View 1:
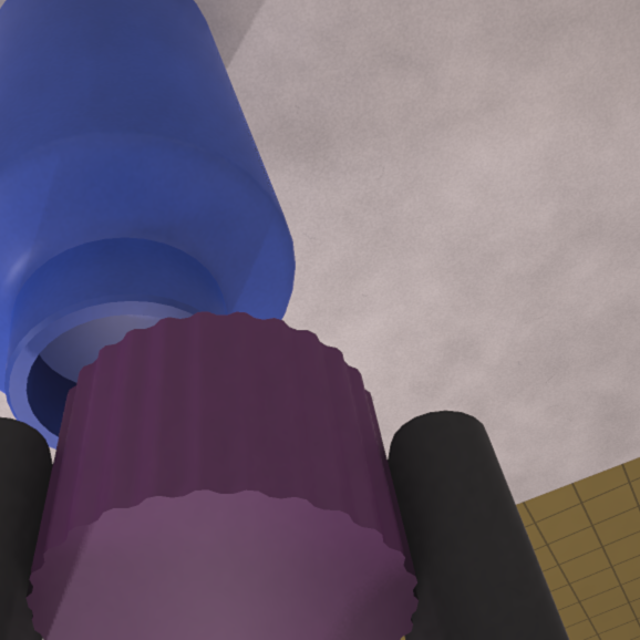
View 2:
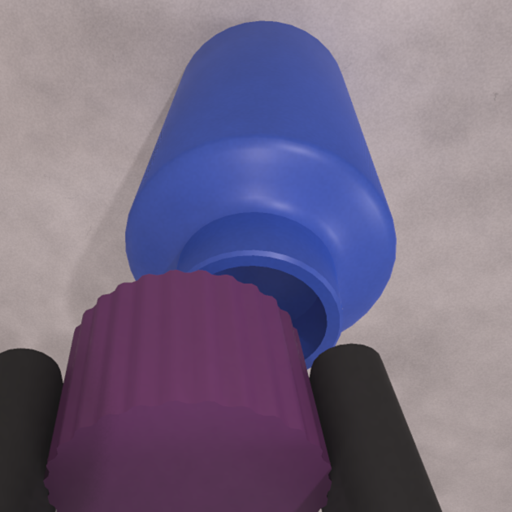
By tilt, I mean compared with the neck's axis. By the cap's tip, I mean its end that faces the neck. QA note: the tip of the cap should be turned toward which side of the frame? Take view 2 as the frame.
Right
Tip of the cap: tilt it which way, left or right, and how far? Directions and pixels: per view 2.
8.0° to the right
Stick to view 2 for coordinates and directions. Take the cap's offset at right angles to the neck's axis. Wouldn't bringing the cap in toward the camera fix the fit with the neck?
Yes
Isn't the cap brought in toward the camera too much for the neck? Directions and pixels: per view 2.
No
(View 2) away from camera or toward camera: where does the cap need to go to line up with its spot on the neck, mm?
toward camera, 0.9 mm
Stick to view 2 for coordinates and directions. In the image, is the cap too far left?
Yes
